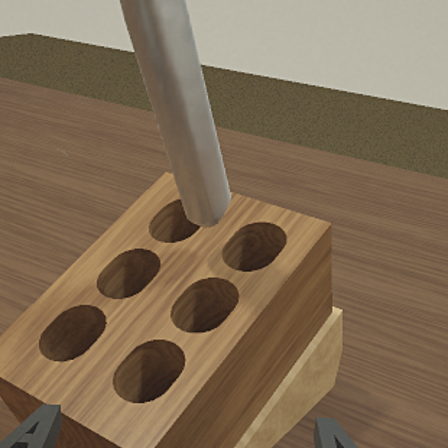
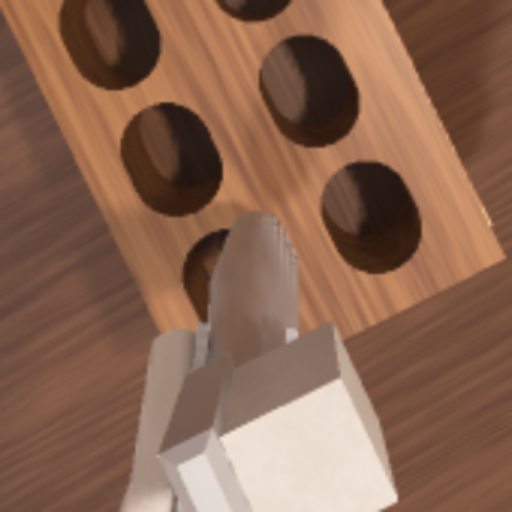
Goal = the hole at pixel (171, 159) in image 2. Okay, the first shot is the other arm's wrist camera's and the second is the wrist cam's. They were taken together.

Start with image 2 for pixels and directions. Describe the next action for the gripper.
Tilt the gripped toothbrush handle's tail end 4° down in the image, pivoting on its leading end. Shift the gripped toothbrush handle 15.7 mm left and 12.9 mm up in the image. Then guide it straight in.
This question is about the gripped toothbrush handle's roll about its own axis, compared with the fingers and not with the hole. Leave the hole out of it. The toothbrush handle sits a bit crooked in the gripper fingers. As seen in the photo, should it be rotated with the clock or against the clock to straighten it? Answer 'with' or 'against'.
with
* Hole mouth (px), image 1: (204, 304)
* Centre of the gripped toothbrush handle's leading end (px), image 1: (211, 217)
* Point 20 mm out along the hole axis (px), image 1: (190, 247)
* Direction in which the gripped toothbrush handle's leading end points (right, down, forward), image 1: [0.22, 0.54, 0.81]
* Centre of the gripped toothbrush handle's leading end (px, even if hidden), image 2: (263, 248)
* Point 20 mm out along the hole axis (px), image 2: (162, 177)
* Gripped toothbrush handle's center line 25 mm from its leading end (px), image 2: (259, 271)
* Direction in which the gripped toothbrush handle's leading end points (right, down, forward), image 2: [-0.03, 0.09, 1.00]
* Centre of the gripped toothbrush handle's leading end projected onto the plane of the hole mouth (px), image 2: (264, 235)
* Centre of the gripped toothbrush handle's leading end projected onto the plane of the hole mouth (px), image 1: (218, 249)
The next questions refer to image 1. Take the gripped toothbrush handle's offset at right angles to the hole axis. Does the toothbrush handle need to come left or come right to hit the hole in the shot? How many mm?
Left, 6.6 mm
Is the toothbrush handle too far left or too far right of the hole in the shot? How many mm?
Right, 6.6 mm
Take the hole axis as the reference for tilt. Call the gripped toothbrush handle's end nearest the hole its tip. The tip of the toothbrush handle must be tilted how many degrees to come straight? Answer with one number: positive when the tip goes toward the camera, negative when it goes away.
+2°
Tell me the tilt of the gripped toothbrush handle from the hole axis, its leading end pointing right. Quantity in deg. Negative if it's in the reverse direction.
3
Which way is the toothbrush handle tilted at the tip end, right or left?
Right
